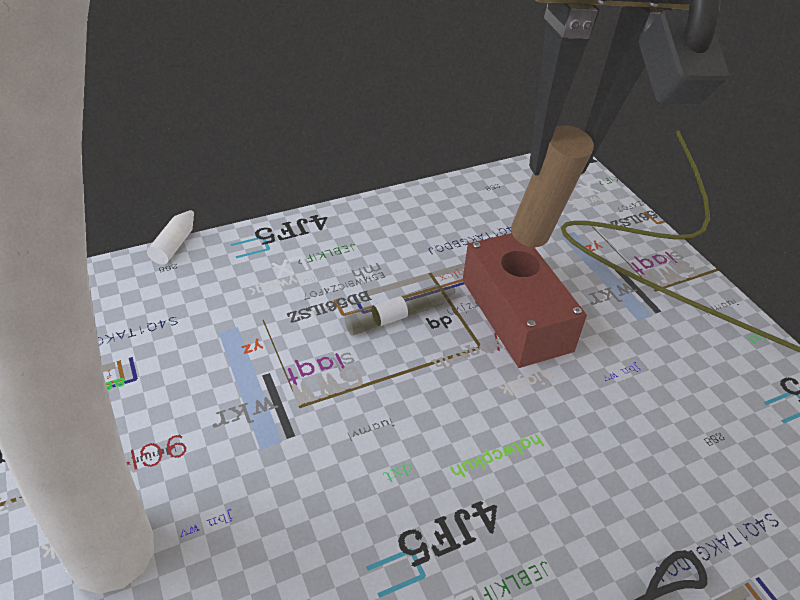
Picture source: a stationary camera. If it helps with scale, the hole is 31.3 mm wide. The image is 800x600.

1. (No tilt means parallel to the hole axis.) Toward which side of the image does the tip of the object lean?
Left
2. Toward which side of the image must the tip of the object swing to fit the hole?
Right
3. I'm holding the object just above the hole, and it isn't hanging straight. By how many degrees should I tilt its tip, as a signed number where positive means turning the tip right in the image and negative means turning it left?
8°
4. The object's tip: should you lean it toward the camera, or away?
toward
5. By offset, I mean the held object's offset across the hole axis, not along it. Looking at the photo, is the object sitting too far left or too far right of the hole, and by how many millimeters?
Too far right, 2.2 mm
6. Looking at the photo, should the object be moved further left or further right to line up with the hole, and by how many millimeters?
Further left, 2.2 mm
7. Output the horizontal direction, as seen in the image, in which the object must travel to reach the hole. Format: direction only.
left
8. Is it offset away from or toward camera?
Away
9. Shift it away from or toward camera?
Toward
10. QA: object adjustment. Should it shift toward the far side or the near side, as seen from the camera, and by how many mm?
Near side, 3.5 mm
